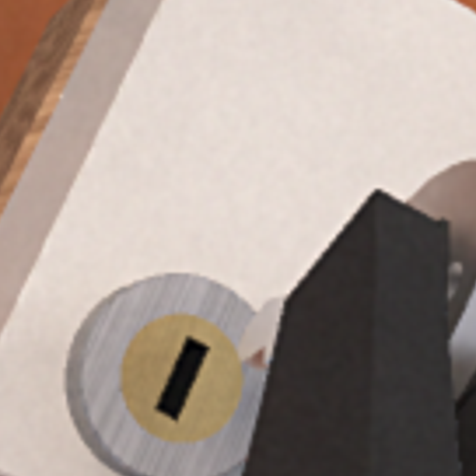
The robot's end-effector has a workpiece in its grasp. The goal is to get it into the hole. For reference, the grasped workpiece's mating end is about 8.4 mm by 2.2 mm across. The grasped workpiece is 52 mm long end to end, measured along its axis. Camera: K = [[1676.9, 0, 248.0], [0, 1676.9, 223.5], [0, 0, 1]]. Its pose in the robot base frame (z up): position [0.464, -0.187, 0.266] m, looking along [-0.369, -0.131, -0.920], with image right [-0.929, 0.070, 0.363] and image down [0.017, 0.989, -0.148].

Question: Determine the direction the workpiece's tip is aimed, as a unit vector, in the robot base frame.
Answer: [0.00, 0.00, -1.00]

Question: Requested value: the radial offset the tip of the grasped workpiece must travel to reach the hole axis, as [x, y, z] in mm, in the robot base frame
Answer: [3.0, 2.7, 0.0]

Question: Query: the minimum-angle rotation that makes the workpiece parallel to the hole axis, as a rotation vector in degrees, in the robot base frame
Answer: [0, 0, 0]

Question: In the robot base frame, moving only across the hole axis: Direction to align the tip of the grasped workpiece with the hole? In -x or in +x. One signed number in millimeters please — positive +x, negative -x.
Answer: 3.0

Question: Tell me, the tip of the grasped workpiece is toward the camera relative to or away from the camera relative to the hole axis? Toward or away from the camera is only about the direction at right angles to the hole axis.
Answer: away

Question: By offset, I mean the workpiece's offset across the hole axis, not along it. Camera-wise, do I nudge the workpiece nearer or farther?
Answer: nearer

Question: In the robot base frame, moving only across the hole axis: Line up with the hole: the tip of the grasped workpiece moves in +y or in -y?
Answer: +y

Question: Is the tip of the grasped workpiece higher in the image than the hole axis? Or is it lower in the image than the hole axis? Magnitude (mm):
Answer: higher, 2.2 mm

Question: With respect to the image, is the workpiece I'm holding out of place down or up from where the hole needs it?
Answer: up

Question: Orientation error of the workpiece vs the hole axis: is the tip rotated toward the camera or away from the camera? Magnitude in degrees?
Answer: 0 degrees

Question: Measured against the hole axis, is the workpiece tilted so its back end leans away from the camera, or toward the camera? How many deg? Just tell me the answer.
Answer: 0 degrees

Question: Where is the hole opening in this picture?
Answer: (182, 378)

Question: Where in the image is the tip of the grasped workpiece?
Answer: (250, 343)

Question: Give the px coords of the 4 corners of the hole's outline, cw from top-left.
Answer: (187, 335), (210, 347), (177, 421), (153, 409)

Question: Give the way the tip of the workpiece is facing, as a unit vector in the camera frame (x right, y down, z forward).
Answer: [-0.36, 0.15, 0.92]

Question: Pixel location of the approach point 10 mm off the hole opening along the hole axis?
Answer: (213, 372)

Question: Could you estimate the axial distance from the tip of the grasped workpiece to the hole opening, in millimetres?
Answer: 13.6 mm

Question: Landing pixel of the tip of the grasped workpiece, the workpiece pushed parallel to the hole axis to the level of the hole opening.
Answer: (205, 353)

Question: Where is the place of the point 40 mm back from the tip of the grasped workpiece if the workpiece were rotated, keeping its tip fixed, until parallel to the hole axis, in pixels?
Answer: (426, 303)
